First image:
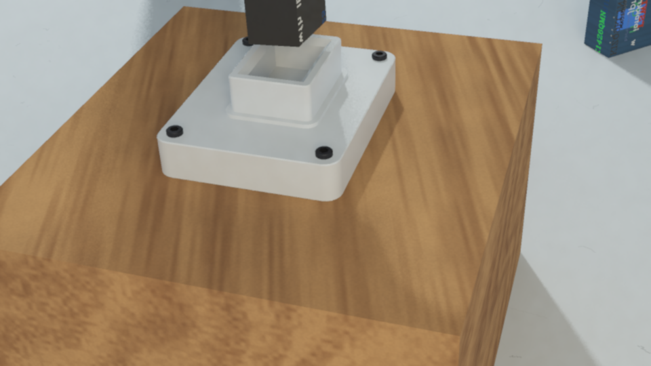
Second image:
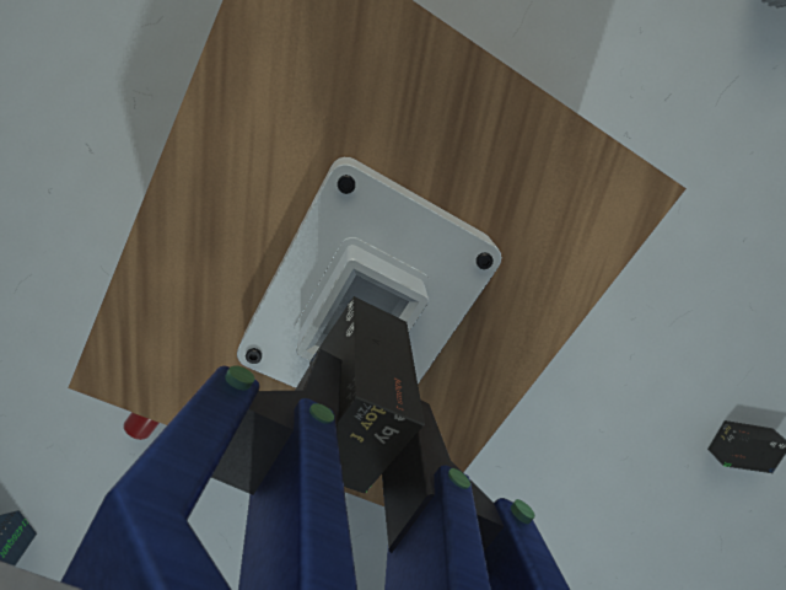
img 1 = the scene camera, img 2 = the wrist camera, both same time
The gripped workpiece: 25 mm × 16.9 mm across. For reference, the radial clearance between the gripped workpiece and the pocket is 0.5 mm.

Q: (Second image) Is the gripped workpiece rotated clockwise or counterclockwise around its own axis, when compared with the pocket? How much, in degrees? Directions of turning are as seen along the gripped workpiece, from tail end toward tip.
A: clockwise, 1°
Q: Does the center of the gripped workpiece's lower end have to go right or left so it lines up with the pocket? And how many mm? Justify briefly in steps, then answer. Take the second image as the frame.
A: Tip at [357, 341], pocket at [361, 326]
Gap along the axis ≈ 7.9 mm
Pushed straight in, it lands at [357, 328]
Its miss has a component of 4.5 px left
Scale that way ≈ 3.41 px/mm
Offset = 4.5 / 3.41 = 1.3 mm
Answer: right, 1.3 mm
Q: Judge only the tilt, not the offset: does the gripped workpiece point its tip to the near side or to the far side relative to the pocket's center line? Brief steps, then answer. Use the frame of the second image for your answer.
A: If it were straight, the gripped workpiece would be seen about 29° from end-on
It's seen about 36° from end-on
Its tail end leans 36 - 29 = 7° to the far side, so its tip points to the near side
Answer: near side
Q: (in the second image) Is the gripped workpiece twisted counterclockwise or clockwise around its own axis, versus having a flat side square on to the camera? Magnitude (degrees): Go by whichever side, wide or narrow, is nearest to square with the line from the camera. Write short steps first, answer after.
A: Across its tip, its midline runs from [330, 329] to [383, 352]
Square to the camera, that would run from [327, 342] to [387, 340]
So it's rolled about 31° clockwise
Answer: clockwise, 31°
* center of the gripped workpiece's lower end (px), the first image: [288, 32]
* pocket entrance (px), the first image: [286, 56]
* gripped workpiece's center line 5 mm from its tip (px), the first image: [287, 17]
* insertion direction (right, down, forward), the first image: [0.03, 0.82, 0.57]
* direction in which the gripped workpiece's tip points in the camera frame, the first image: [0.07, 0.88, 0.46]
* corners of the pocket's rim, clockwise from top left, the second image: [356, 277], [410, 304], [366, 372], [314, 348]
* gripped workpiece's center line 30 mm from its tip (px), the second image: [359, 418]
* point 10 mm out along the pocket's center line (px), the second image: [362, 343]
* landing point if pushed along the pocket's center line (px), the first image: [290, 55]
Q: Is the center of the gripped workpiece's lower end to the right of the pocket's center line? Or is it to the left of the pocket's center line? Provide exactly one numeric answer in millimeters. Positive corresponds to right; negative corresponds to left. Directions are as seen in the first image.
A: +1.2
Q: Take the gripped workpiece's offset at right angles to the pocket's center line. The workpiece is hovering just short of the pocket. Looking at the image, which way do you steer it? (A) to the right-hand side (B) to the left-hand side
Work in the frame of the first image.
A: B
